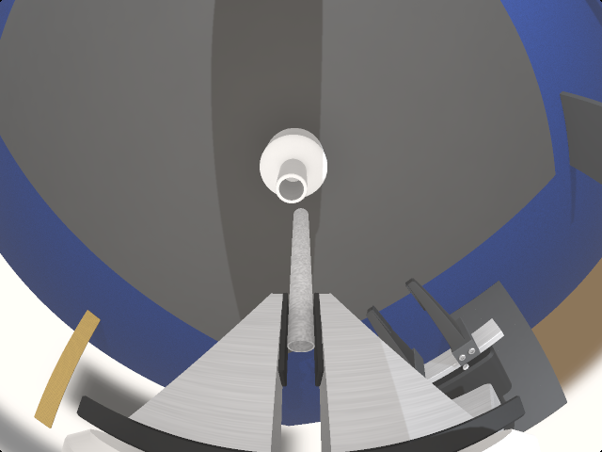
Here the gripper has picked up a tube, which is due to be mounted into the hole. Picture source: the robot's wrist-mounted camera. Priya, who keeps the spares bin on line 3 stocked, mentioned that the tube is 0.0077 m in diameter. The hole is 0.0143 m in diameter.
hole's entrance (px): [291, 189]
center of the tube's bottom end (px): [300, 214]
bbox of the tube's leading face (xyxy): [293, 208, 308, 221]
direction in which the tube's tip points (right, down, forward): [0.00, -0.53, 0.85]
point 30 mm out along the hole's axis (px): [289, 215]
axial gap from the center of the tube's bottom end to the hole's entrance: 18.2 mm
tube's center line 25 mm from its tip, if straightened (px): [300, 243]
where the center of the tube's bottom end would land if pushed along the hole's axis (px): [300, 199]

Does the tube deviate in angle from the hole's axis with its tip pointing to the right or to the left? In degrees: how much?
0°

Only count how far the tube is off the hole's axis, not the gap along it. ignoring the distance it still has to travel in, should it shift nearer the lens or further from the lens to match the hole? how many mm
nearer the lens, 6.3 mm
